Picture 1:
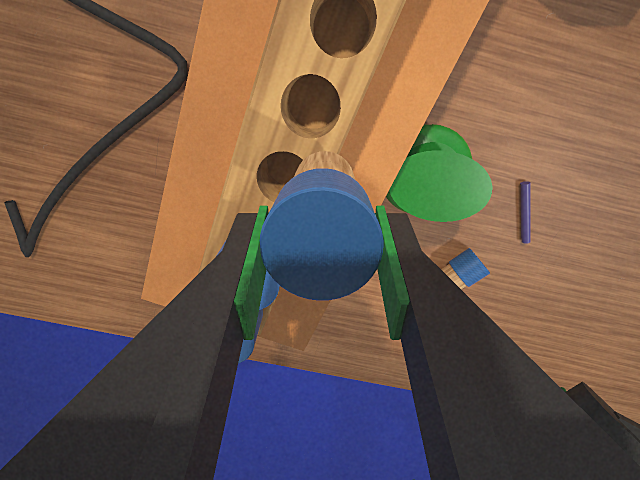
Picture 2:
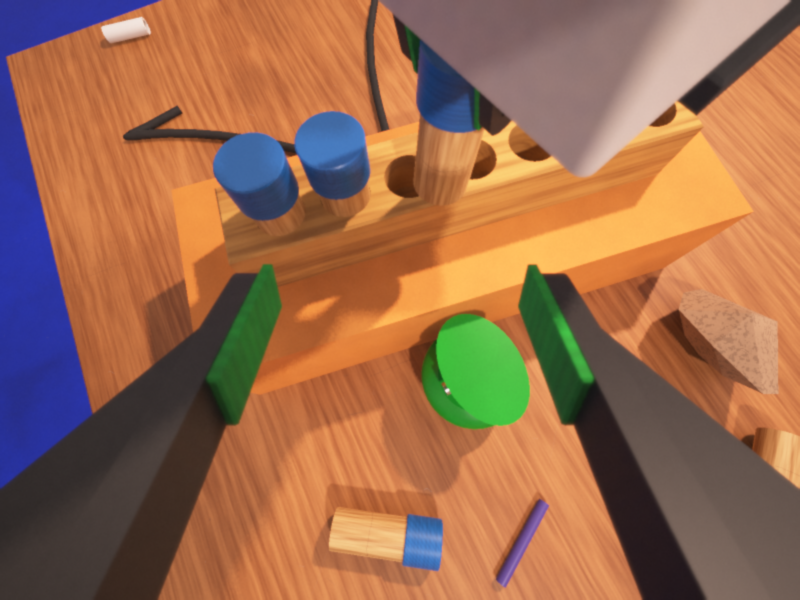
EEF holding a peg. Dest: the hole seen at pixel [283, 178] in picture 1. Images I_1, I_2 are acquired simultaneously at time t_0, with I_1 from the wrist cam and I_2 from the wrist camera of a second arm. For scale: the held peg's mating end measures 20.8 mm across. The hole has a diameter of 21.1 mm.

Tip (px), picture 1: [324, 181]
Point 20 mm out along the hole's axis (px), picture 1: [276, 196]
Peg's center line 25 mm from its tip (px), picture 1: [323, 201]
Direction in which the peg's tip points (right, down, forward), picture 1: [0.02, -0.38, 0.93]
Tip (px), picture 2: [440, 182]
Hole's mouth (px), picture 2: [409, 176]
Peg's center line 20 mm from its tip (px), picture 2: [447, 145]
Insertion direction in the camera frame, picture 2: [0.03, 0.30, 0.95]
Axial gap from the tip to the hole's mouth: 10.9 mm
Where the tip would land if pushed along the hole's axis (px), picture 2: [438, 197]
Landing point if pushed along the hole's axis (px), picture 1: [325, 172]
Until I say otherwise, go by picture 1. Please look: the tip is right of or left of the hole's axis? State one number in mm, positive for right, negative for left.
14.6
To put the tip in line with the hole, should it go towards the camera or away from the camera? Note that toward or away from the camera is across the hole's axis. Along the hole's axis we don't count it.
Away
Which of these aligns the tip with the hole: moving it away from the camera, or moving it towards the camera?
Away
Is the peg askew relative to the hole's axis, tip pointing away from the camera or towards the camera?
Away
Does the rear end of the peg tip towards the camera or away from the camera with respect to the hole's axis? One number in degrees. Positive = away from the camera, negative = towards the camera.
-4
